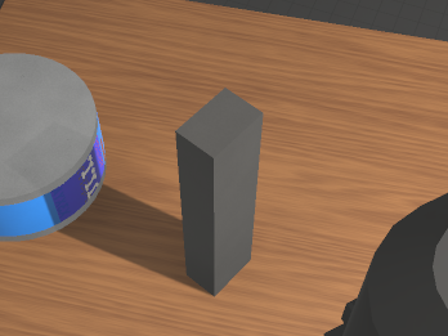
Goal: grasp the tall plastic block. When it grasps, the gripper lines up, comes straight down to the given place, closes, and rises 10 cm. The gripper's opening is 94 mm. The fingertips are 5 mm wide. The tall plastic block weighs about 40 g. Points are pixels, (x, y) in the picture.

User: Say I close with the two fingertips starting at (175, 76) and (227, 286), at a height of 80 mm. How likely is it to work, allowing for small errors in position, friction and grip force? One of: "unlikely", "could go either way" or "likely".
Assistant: could go either way
